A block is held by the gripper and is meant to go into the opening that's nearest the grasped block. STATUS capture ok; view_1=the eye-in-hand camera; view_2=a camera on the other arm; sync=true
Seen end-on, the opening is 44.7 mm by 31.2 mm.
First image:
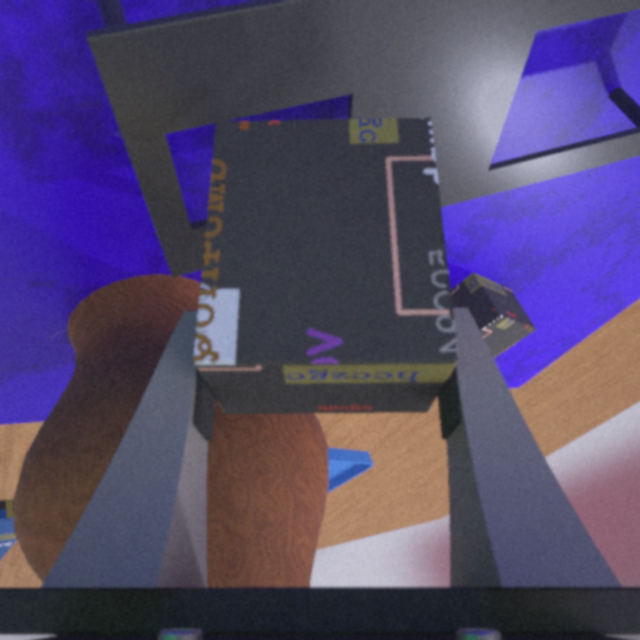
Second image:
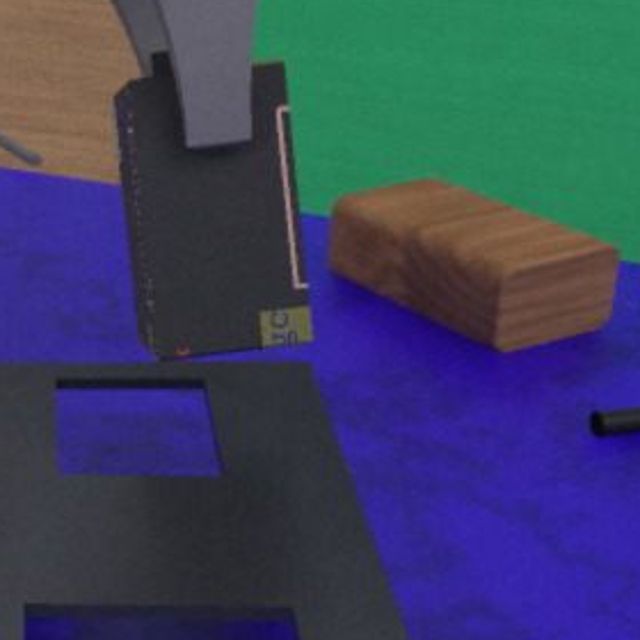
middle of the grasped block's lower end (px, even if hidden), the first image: (323, 166)
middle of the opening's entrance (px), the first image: (267, 166)
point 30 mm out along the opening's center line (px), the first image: (304, 254)
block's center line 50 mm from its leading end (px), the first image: (325, 389)
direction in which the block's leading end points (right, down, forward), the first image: [0.00, -0.91, 0.41]
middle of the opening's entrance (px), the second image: (134, 423)
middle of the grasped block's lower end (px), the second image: (220, 344)
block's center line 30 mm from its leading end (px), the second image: (203, 187)
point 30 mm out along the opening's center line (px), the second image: (138, 284)
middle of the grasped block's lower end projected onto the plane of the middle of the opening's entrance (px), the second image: (215, 440)
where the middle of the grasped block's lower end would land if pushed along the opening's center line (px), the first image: (294, 107)
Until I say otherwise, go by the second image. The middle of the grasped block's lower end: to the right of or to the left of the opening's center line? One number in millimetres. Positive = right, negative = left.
15.8
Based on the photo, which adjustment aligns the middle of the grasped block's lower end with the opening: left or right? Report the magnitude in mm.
left, 15.8 mm
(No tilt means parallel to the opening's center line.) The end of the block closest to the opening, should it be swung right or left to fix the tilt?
It should be swung left.
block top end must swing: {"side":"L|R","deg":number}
{"side":"R","deg":8.4}
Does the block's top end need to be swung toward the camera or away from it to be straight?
The top end needs to be swung toward the camera.
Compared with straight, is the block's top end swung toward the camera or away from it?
The top end is swung away from the camera.
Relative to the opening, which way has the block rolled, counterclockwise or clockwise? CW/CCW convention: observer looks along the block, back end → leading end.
counterclockwise
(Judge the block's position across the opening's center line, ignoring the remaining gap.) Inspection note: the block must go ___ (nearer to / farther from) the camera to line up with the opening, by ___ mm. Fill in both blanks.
Farther from, 6.3 mm
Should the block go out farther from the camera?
Yes
